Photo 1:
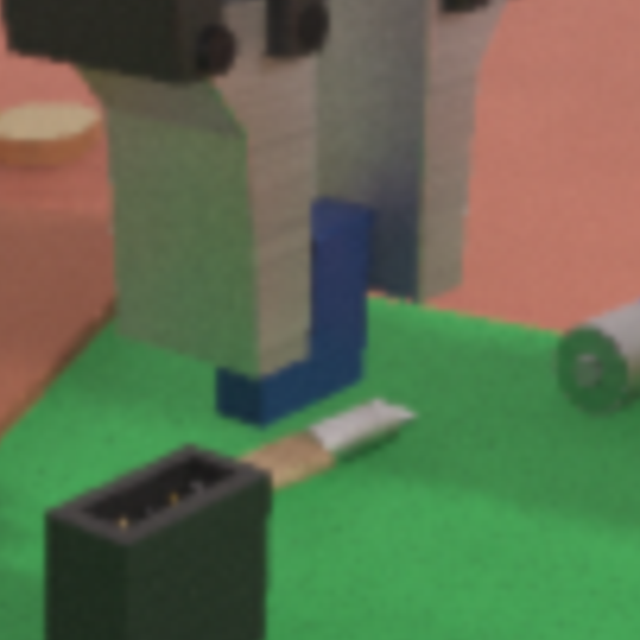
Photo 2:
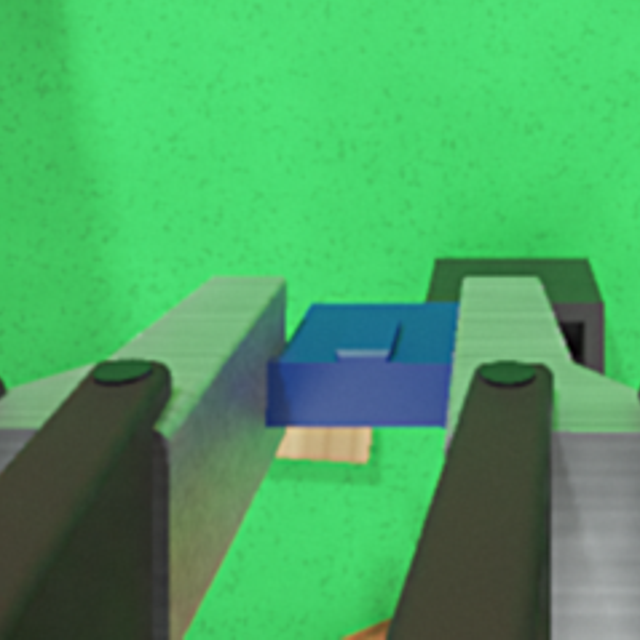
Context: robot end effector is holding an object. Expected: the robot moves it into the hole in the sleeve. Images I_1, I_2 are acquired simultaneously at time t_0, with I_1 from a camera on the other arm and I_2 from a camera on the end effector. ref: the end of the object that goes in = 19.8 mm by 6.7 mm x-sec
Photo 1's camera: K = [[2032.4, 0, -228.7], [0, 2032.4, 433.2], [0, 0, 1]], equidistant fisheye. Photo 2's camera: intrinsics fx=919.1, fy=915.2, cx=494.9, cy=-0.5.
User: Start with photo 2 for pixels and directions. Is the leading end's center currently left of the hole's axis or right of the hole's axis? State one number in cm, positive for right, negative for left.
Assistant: -1.78
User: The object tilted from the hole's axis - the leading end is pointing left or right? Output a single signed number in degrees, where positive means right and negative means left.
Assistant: 0
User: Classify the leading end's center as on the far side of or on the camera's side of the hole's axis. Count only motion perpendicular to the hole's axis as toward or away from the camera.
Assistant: Camera's side
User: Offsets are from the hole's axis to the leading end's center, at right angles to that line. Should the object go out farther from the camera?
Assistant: Yes
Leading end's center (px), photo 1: (291, 398)
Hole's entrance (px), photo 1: (160, 491)
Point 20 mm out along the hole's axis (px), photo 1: (161, 323)
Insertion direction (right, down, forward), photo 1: [0.07, 0.92, 0.39]
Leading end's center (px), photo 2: (385, 327)
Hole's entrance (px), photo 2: (514, 346)
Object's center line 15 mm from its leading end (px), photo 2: (370, 372)
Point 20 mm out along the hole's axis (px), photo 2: (517, 409)
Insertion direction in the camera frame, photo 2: [0.00, 0.00, 1.00]
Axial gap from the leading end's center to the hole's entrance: 0.73 cm
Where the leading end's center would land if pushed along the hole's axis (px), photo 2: (392, 308)
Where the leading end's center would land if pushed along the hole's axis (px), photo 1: (289, 457)
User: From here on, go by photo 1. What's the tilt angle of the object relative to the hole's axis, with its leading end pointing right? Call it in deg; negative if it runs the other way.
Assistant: 0
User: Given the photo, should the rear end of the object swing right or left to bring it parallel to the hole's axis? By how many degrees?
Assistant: 0°
